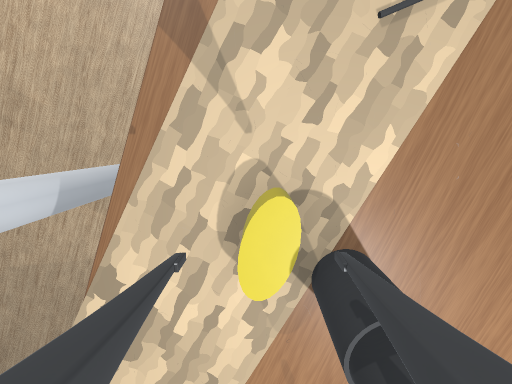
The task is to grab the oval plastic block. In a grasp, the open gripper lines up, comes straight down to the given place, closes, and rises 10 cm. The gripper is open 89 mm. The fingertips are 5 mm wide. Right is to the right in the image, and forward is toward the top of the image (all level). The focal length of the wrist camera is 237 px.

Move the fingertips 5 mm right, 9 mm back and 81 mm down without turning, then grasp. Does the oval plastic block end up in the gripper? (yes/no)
yes
